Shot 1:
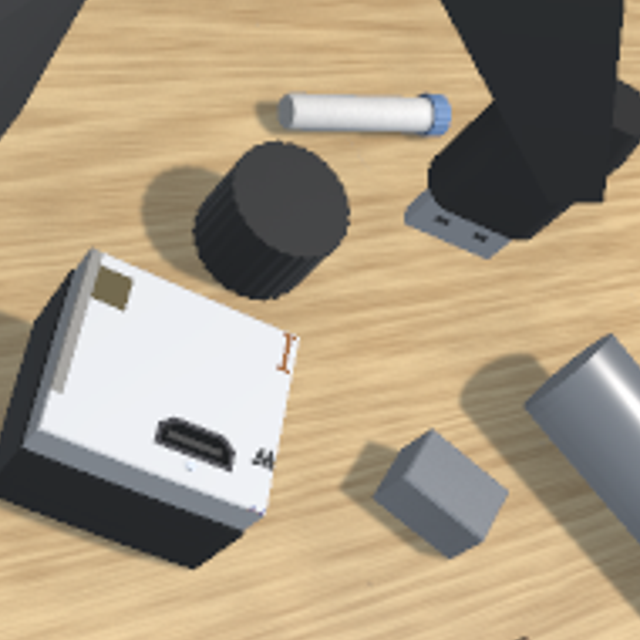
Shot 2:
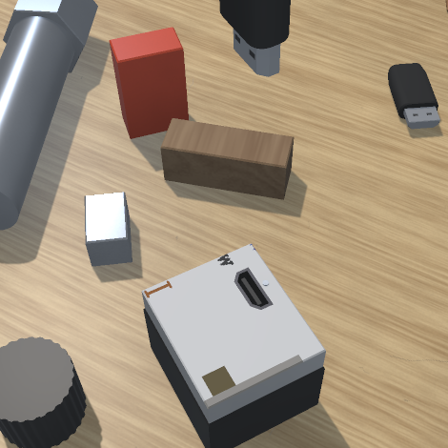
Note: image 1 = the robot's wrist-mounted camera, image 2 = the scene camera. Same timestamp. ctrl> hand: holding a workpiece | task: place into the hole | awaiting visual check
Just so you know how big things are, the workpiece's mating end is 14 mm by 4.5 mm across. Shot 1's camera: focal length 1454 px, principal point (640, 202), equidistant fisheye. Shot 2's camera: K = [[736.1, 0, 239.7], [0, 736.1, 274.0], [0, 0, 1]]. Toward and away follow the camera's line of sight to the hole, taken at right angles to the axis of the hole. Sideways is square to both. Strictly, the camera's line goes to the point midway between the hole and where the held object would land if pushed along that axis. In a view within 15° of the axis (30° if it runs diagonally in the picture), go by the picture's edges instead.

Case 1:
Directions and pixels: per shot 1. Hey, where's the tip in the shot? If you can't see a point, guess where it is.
(446, 230)
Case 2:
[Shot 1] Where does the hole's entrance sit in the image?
(196, 442)
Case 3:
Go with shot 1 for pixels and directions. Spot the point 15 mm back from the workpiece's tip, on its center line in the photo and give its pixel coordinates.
(505, 178)
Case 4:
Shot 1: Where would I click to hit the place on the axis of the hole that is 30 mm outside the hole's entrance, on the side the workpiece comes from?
(262, 383)
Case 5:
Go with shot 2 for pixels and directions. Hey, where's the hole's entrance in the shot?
(251, 289)
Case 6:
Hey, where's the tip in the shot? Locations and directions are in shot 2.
(253, 58)
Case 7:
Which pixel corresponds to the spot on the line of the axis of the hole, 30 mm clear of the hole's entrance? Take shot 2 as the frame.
(252, 230)
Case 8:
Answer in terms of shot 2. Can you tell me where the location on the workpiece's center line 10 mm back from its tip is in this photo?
(253, 20)
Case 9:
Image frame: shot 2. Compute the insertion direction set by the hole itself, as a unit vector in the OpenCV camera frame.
[0.00, 0.57, 0.82]
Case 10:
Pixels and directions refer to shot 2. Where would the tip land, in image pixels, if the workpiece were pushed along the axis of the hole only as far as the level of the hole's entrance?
(249, 287)
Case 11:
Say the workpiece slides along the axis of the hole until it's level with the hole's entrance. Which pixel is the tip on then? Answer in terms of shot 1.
(201, 444)
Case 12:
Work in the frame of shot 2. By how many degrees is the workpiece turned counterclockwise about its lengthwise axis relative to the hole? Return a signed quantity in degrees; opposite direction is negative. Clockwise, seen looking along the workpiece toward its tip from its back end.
2
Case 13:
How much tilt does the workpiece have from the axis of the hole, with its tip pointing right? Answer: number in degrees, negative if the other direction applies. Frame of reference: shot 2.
1
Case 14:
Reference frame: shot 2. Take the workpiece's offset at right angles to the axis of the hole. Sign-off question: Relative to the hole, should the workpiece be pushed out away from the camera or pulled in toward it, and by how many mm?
In toward the camera, 1.0 mm
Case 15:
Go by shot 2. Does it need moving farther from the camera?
No.
